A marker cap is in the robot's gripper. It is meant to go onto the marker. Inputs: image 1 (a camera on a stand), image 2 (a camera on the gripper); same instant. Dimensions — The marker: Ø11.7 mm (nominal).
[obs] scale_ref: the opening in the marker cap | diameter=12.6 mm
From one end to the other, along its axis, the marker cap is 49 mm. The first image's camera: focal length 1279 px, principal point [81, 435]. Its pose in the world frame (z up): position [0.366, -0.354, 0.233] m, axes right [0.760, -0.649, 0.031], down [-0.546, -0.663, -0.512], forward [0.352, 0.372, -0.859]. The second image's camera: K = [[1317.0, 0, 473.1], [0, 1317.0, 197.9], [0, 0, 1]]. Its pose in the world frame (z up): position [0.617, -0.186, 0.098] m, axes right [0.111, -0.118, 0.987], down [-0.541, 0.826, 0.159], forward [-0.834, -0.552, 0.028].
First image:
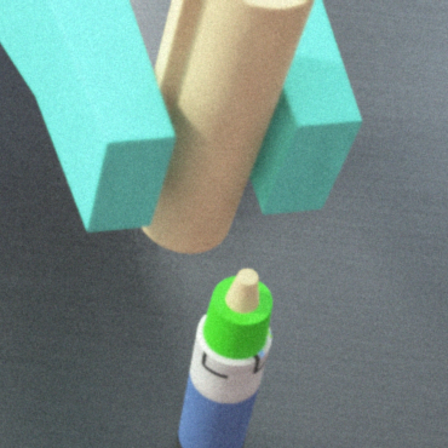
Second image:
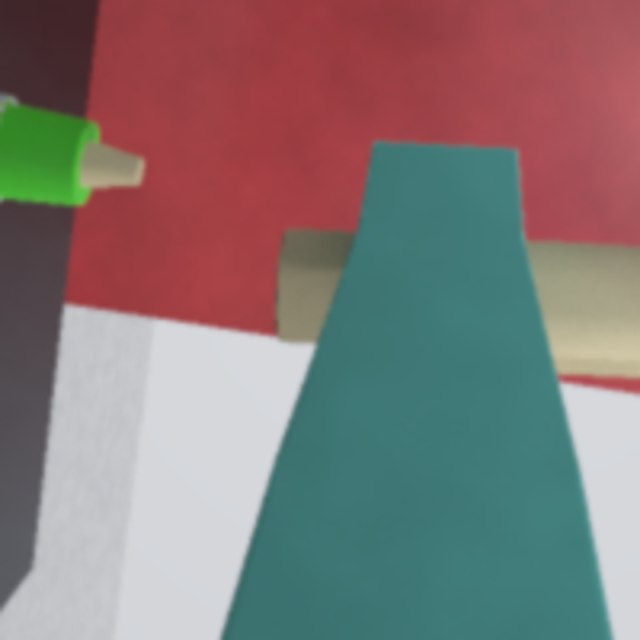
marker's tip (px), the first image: [247, 276]
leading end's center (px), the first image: [183, 216]
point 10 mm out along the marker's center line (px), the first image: [256, 238]
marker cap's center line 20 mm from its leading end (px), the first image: [211, 127]
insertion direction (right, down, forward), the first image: [-0.03, 0.51, 0.86]
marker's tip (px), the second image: [139, 172]
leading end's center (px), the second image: [282, 285]
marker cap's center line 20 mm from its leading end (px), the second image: [437, 293]
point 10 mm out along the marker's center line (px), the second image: [219, 184]
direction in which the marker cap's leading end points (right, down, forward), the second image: [-1.00, -0.05, -0.02]
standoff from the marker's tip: 19.0 mm
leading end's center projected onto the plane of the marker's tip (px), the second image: [137, 262]
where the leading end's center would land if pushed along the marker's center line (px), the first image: [172, 290]

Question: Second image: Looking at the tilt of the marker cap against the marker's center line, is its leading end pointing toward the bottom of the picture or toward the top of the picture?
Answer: down

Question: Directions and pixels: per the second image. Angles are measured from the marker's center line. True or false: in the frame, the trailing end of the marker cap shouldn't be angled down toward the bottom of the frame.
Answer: False

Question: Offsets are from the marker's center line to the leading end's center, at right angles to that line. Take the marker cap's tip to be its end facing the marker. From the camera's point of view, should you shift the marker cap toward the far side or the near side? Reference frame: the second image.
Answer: The near side

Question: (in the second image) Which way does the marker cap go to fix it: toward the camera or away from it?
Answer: Toward the camera, 7.4 mm.

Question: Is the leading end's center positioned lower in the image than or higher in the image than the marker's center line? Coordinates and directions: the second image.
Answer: lower

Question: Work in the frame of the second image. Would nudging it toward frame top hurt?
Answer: No

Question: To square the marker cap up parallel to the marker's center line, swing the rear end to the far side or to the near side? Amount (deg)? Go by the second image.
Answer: 0.6° to the far side
